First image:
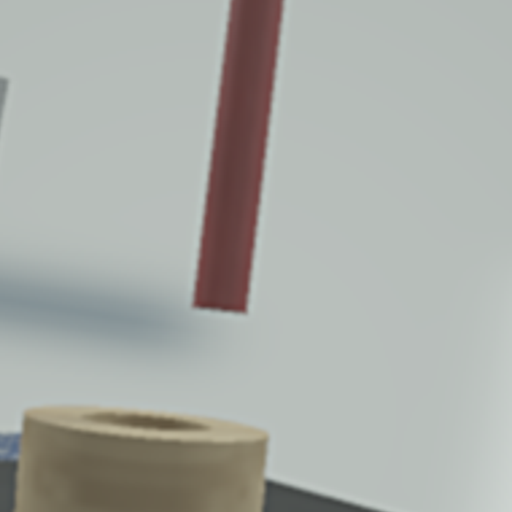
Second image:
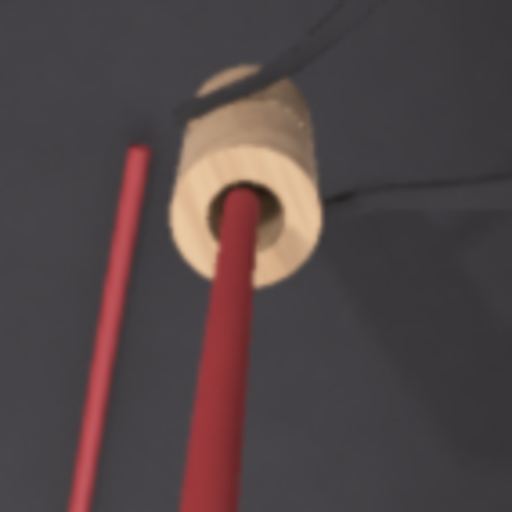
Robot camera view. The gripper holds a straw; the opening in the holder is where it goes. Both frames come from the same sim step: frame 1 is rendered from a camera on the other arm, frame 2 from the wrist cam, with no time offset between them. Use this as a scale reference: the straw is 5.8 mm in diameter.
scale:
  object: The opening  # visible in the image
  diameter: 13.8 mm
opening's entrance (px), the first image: x=146, y=421
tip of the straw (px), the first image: x=219, y=311
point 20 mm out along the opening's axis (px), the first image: x=164, y=232
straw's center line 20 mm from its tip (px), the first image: x=242, y=121
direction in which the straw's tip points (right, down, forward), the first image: [-0.12, 0.99, 0.08]
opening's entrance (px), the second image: x=245, y=218
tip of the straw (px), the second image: x=242, y=205
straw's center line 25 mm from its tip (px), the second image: x=236, y=259
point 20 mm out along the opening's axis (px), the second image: x=244, y=260
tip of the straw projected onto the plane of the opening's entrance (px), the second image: x=243, y=181
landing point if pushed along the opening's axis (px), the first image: x=207, y=429
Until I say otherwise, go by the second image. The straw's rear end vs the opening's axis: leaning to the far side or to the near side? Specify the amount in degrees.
1 degree to the near side
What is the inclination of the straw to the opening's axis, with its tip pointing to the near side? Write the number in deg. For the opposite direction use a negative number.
-1
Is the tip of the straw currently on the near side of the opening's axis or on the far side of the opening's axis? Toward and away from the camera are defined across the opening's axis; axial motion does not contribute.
near side
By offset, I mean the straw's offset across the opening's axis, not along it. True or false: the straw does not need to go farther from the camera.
False
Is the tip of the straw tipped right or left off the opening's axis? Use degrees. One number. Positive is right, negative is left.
1
